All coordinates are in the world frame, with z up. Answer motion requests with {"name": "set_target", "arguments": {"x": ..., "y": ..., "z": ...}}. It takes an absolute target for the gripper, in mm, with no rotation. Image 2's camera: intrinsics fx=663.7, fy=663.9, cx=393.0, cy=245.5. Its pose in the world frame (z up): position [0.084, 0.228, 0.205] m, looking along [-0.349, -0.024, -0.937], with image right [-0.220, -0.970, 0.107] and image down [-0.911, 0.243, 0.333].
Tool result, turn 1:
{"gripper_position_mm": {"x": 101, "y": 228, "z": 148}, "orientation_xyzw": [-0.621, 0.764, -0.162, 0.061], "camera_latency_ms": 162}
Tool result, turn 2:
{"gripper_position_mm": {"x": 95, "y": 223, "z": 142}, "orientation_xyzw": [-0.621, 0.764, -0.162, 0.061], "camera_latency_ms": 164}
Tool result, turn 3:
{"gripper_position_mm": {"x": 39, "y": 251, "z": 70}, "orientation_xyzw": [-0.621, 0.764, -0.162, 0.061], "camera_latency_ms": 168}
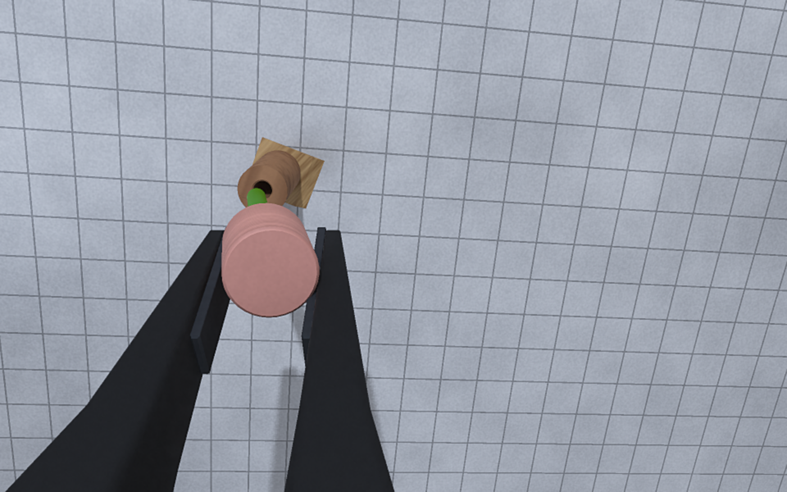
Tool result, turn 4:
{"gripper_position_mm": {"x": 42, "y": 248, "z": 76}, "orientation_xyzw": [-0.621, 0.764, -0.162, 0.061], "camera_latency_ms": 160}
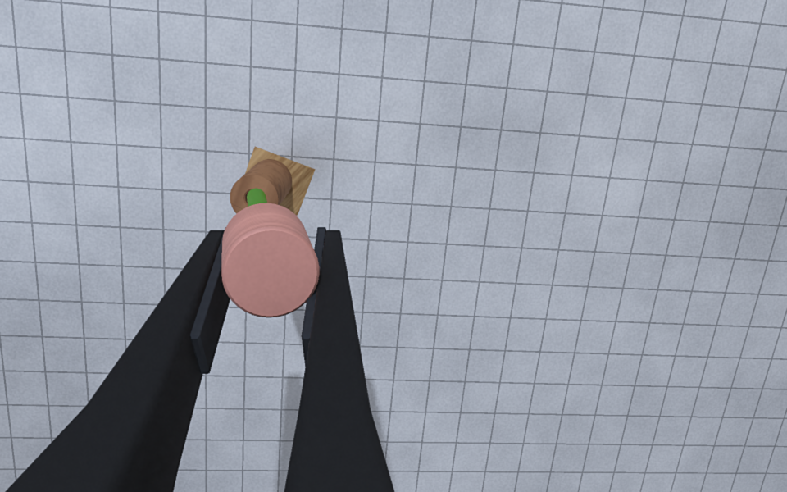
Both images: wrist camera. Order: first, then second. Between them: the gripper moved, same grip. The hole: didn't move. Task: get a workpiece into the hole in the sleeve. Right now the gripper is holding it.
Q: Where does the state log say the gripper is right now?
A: {"x": 42, "y": 248, "z": 76}
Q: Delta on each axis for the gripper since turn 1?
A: {"x": -59, "y": 20, "z": -72}
